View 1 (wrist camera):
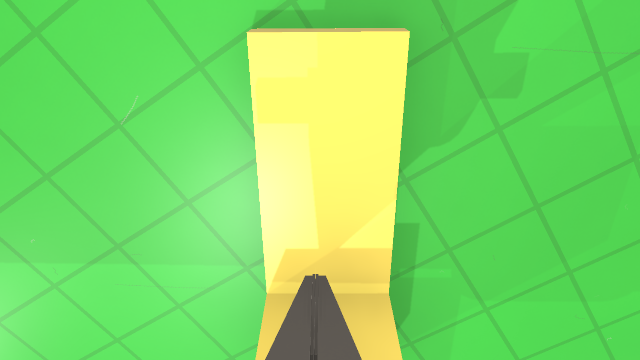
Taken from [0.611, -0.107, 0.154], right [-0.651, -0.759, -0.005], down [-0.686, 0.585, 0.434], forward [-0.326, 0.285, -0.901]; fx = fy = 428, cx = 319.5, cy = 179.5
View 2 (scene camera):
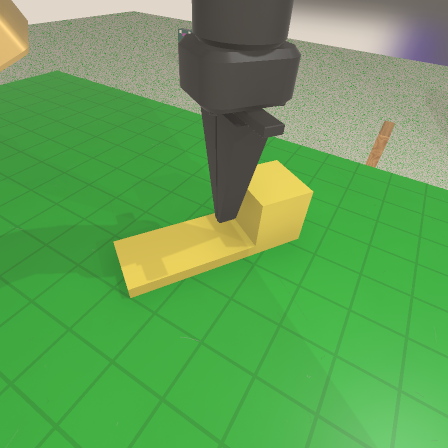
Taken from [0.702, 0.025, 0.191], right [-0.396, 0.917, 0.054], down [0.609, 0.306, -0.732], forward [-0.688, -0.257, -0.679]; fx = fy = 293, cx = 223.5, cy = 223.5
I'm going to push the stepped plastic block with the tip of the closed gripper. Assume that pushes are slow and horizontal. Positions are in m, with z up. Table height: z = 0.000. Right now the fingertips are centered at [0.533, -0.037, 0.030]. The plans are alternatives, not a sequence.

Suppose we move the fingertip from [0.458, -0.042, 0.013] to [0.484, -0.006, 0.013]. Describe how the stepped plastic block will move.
It slides, and turns clockwise by about 20° (seen from above).

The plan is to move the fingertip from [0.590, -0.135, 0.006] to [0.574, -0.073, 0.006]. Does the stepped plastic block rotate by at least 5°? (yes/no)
yes

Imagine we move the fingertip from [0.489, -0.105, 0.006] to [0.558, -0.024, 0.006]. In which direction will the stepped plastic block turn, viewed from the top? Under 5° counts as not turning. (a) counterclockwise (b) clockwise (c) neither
a
